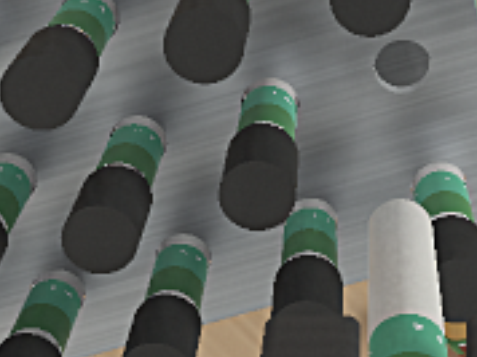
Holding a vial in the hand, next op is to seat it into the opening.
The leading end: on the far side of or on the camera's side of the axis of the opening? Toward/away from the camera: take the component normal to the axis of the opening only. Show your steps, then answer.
Leading end at (399, 224), opening at (402, 66)
Gap along the axis ≈ 32.8 mm
Pushed straight in, it lands at (388, 127)
Its miss has a component of 57.8 px away from the camera
Scale that way ≈ 5.7 px/mm
Offset = 57.8 / 5.7 = 10.1 mm
=> Far side
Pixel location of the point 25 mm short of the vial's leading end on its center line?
(406, 331)
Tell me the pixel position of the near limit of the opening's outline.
(399, 40)
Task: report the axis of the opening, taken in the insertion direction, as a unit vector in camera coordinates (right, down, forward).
[-0.04, -0.30, 0.95]
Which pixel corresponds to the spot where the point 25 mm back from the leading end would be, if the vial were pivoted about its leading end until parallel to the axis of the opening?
(411, 330)
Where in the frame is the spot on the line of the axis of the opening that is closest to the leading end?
(417, 154)
